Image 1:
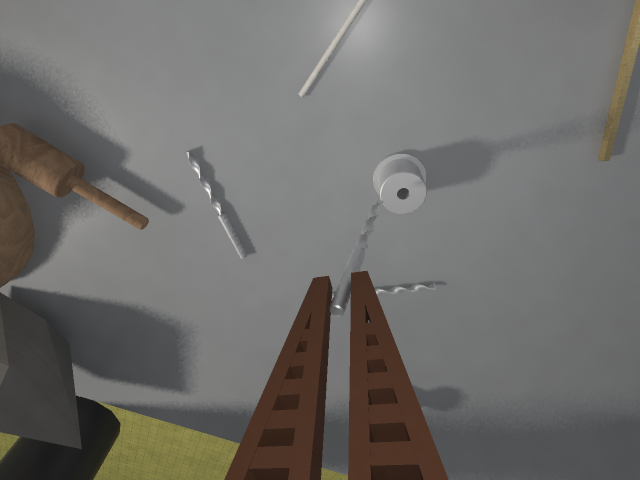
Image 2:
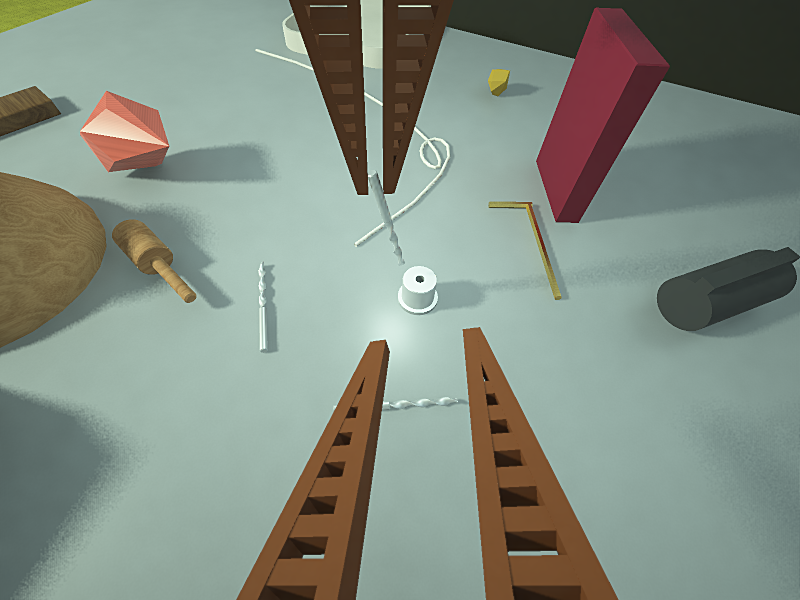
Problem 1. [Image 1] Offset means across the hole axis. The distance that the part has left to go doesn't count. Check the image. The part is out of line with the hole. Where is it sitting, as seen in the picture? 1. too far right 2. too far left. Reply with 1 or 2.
2

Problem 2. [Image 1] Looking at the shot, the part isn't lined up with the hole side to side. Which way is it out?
Left

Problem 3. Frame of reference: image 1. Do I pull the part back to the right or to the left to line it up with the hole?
right

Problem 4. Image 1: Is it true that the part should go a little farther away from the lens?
Yes

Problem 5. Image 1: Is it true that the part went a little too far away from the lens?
No

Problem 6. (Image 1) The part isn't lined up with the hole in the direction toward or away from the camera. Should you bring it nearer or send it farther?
Farther

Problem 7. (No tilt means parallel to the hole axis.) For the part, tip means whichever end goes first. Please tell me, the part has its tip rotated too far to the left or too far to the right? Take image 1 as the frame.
Too far to the right.

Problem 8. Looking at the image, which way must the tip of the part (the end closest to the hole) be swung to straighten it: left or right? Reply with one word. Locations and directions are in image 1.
left

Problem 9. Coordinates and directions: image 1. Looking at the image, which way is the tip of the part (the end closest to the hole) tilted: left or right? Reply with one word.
right
